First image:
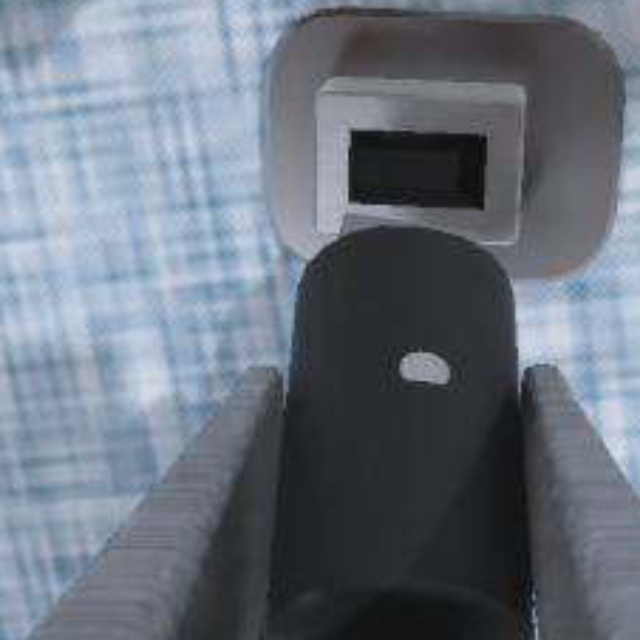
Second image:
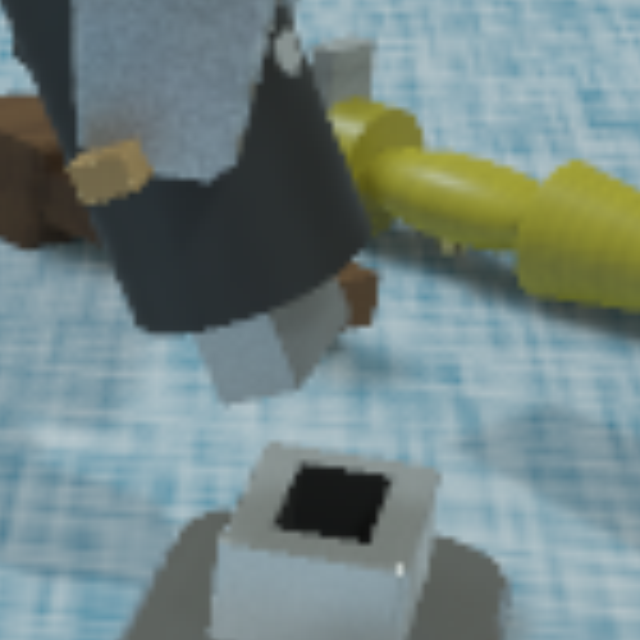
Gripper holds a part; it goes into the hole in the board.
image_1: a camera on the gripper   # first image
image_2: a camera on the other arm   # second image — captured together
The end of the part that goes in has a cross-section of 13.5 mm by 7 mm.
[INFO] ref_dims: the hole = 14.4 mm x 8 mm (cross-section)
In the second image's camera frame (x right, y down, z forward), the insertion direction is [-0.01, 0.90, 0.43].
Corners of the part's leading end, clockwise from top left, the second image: (277, 335), (349, 319), (299, 391), (225, 405)
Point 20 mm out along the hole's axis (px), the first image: (400, 217)
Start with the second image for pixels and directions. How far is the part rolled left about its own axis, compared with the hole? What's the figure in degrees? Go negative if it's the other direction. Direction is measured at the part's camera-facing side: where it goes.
10
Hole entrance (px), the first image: (417, 169)
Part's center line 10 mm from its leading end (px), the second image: (245, 256)
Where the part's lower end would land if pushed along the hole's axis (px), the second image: (273, 491)
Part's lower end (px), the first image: (405, 247)
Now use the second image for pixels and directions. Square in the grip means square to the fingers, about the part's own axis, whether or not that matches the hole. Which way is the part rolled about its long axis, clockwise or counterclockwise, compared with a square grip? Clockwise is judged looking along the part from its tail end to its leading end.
Clockwise
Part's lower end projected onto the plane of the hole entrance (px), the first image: (414, 217)
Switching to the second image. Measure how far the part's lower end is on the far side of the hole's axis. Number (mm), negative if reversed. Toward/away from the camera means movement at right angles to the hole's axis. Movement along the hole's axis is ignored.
0.7
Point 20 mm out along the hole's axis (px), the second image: (362, 279)
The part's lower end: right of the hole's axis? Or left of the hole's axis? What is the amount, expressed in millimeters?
5.1 mm left
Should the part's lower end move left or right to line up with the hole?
Right
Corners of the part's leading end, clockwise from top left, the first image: (346, 212), (476, 231), (461, 281), (335, 262)
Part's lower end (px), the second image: (288, 362)
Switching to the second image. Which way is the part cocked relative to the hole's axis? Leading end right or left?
Right
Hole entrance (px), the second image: (333, 501)
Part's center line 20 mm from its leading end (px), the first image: (402, 398)
